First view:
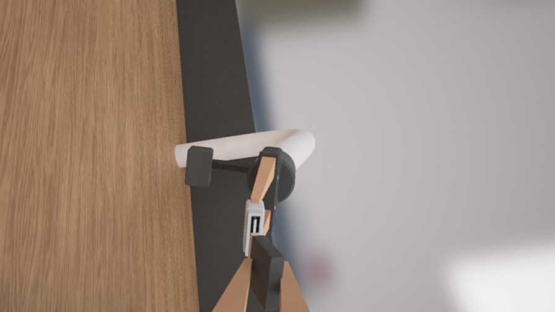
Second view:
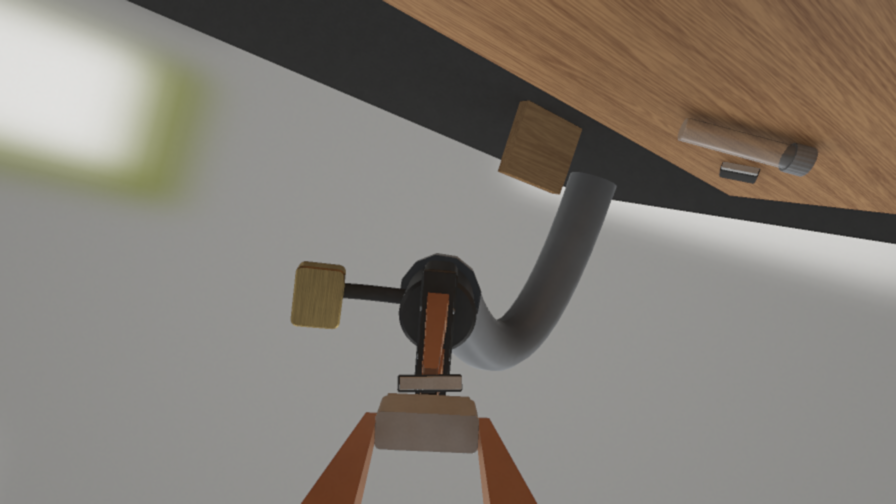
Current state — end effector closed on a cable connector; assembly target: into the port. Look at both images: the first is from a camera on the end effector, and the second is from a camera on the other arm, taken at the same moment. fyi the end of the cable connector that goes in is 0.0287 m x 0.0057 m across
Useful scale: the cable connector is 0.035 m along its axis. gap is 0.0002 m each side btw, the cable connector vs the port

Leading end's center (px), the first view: x=252, y=254
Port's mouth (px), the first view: x=254, y=235
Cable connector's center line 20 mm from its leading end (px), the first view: x=264, y=269
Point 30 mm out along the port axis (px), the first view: x=256, y=257
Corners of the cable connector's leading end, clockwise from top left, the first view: x=250, y=232, x=258, y=232, x=253, y=274, x=245, y=276
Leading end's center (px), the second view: x=431, y=383
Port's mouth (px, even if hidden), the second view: x=428, y=407
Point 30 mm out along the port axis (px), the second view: x=429, y=384
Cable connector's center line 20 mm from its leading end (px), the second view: x=428, y=383
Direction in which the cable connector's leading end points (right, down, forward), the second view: [0.11, -0.28, -0.95]
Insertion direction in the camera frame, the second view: [0.02, 0.02, -1.00]
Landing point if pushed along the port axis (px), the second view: x=430, y=402
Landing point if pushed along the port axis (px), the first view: x=250, y=235

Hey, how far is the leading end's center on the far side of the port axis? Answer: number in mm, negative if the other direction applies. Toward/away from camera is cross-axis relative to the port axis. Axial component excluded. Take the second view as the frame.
-2.3

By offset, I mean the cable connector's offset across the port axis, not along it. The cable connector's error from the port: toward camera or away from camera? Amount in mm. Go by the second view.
Toward camera, 2.3 mm.

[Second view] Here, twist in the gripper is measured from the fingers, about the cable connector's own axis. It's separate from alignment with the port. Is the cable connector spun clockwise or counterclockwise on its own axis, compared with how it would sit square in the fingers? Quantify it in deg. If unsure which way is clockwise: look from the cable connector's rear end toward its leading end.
3 deg clockwise

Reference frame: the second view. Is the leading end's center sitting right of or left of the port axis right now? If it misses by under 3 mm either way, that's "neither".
neither

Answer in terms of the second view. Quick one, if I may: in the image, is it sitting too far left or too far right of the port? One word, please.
right

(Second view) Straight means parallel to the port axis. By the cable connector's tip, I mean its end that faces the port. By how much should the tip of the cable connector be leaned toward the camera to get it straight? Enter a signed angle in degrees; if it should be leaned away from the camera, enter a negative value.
-18°

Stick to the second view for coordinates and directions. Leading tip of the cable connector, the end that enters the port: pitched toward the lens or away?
Toward the lens

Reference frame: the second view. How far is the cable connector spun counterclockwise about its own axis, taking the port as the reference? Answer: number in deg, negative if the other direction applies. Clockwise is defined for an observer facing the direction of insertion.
-3

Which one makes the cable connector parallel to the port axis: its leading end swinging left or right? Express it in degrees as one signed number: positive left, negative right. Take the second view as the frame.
4

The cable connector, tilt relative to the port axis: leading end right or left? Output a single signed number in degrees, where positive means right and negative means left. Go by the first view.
-18

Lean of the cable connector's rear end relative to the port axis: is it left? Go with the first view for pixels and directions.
No
